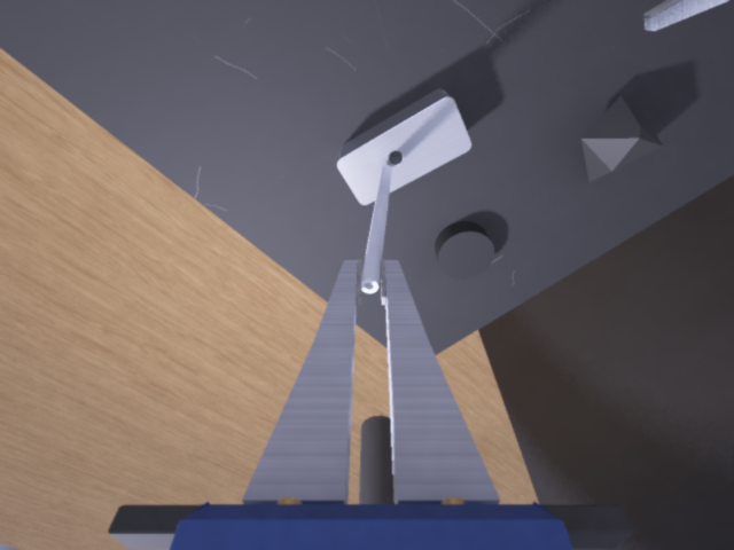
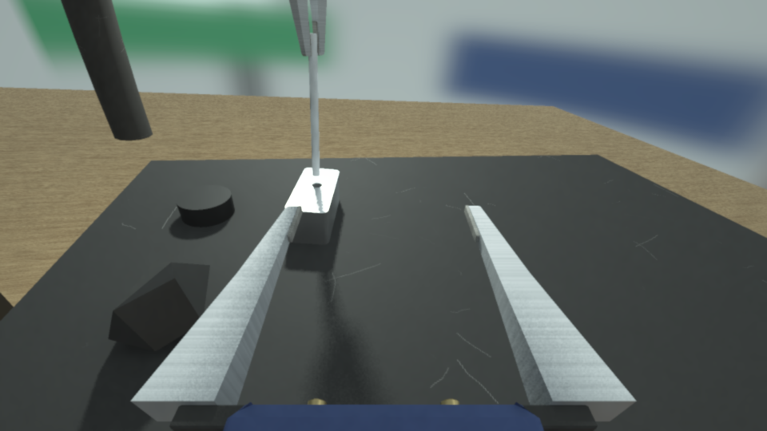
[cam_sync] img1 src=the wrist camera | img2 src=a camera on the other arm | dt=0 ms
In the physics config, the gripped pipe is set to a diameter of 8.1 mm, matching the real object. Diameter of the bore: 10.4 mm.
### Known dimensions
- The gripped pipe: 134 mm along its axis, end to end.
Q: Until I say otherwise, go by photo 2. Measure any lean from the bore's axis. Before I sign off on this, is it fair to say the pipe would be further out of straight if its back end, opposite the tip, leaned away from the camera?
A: Yes
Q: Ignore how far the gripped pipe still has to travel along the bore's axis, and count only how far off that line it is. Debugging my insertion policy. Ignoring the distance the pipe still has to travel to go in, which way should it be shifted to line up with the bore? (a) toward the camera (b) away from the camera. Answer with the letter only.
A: a
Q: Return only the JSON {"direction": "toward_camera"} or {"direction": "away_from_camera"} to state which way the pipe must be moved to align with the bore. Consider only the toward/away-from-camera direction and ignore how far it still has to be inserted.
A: {"direction": "toward_camera"}
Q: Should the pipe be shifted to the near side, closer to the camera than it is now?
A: Yes
